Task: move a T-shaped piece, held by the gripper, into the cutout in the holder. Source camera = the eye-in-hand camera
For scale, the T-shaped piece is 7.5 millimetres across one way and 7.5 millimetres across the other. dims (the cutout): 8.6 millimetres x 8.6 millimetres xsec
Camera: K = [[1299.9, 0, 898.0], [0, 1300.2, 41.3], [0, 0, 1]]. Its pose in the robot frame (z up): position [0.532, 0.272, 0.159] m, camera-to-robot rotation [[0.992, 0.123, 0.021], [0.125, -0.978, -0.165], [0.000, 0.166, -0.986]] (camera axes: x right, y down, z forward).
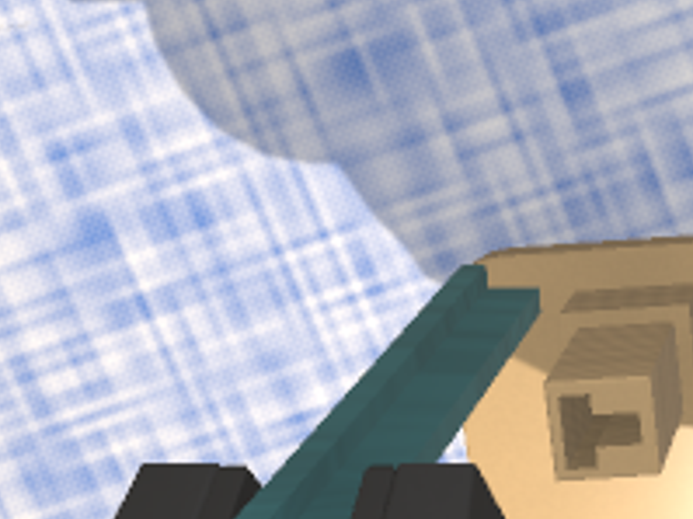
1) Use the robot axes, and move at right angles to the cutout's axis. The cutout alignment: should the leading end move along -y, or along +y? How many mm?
-y, 17 mm
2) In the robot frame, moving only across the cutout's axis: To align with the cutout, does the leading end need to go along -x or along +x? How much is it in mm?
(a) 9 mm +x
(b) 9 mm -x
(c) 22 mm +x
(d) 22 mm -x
a
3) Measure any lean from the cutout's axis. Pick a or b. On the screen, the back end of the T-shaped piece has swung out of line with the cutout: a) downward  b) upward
a
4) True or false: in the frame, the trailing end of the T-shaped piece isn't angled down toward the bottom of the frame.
False
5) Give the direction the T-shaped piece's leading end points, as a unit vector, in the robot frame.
[0.04, 0.10, -0.99]
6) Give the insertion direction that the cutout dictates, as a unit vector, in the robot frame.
[0.00, 0.00, -1.00]
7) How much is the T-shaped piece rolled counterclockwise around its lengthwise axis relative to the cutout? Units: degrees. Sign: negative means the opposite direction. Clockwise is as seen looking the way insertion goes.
-4
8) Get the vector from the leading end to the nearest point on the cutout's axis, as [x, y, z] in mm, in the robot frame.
[9.2, -17.4, 0.0]
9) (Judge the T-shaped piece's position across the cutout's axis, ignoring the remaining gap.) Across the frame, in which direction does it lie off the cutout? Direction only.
left
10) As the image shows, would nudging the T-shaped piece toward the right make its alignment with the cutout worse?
No
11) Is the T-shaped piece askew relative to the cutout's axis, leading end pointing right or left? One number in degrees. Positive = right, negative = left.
3
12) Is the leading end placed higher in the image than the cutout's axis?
Yes
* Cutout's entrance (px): (601, 430)
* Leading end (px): (503, 298)
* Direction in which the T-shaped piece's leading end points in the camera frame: [0.05, -0.25, 0.97]
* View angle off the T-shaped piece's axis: 32°
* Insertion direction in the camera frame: [0.00, -0.17, 0.99]
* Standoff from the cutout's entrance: 9 mm
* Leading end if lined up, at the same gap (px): (581, 472)
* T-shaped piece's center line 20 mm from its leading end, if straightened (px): (431, 384)
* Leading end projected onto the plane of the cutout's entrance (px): (528, 268)
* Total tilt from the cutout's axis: 6°
